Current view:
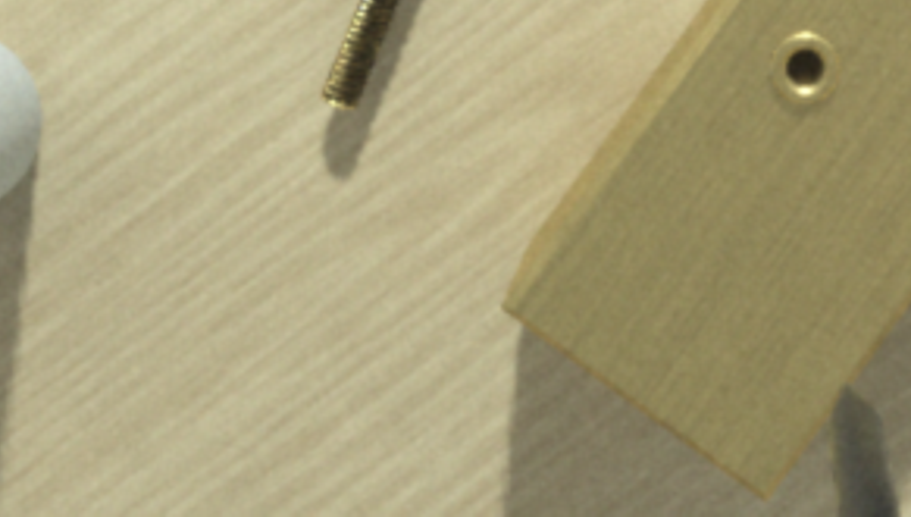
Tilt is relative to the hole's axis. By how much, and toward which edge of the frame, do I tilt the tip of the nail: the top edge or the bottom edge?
2° toward the bottom edge
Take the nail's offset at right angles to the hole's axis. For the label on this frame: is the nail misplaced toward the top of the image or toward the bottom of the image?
Bottom
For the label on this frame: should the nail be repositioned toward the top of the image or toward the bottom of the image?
Top
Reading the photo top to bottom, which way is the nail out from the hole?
Toward the bottom
